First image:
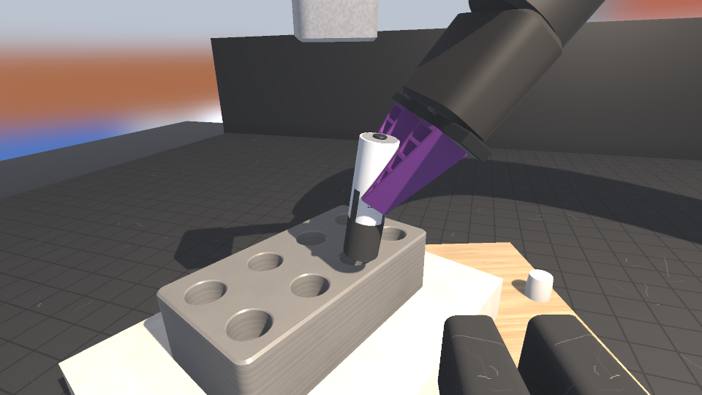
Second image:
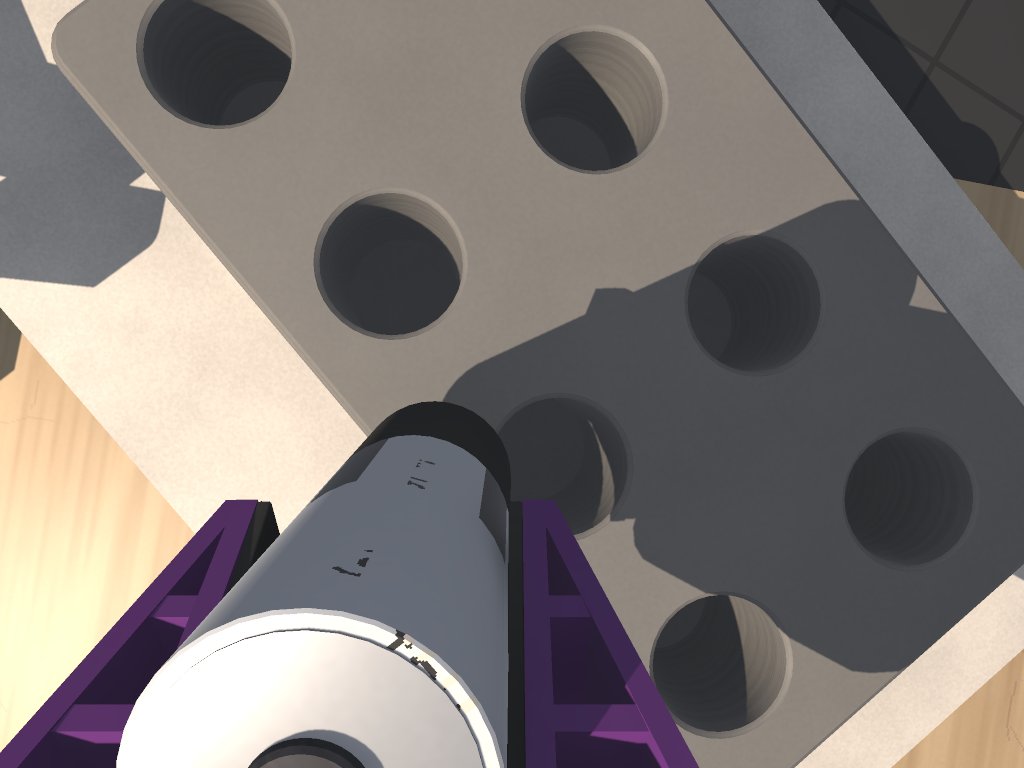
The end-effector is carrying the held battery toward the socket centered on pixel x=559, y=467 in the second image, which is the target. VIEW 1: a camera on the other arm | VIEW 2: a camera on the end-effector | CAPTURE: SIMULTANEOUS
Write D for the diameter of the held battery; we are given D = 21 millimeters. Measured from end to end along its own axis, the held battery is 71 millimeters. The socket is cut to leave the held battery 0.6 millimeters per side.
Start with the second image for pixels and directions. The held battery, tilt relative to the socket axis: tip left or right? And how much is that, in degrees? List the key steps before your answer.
Tip at x=435, y=475
50 mm back along its center line: x=373, y=633
If it were straight, that would be at x=426, y=548
The difference has a component of 53.5 px left
At about 13.0 px/mm, that's 53.5 / 13.0 = 4.1 mm
Its tail end leans asin(4.1 / 50) = 5° that way, so its tip points right
Final answer: 5° right
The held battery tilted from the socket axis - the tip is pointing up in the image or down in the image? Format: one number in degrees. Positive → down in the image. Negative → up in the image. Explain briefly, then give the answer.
Tip at x=435, y=475
50 mm back along its center line: x=373, y=633
If it were straight, that would be at x=426, y=548
The difference has a component of 85.8 px down in the image
At about 12.88 px/mm, that's 85.8 / 12.88 = 6.7 mm
Its tail end leans asin(6.7 / 50) = 8° that way, so its tip points up in the image
Final answer: -8
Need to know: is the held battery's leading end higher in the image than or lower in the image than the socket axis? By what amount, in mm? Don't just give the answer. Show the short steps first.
Tip at x=435, y=475, socket at x=559, y=467
Gap along the axis ≈ 13.8 mm
Pushed straight in, it lands at x=436, y=465
Its miss has a component of 3.7 px up in the image
Scale that way ≈ 6.37 px/mm
Offset = 3.7 / 6.37 = 0.6 mm
Final answer: 0.6 mm higher
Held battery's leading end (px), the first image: x=360, y=251
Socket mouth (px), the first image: x=355, y=255
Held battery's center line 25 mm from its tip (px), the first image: x=366, y=214
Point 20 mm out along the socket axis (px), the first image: x=355, y=228
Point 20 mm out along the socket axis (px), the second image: x=580, y=483
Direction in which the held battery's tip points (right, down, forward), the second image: [0.00, -0.14, 0.99]
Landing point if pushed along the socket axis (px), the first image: x=360, y=271
